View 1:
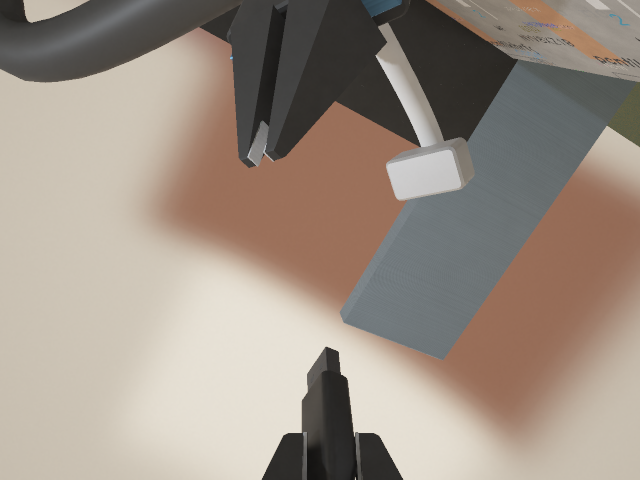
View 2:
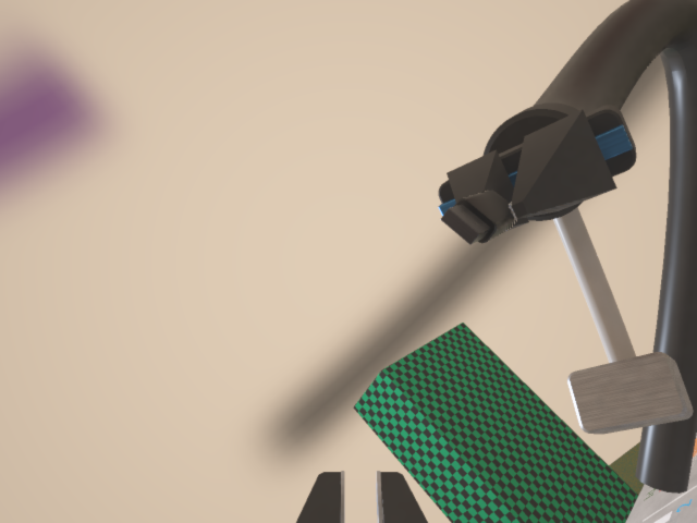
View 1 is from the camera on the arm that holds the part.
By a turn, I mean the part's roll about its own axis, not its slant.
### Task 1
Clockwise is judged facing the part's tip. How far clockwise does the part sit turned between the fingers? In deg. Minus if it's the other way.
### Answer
-29
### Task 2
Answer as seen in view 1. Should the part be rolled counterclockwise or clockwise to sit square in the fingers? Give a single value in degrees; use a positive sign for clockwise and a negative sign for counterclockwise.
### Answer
-29
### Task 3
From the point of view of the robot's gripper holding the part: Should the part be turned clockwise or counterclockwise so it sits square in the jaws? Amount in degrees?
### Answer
counterclockwise, 29°
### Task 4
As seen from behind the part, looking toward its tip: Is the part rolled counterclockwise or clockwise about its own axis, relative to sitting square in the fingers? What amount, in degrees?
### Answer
clockwise, 29°
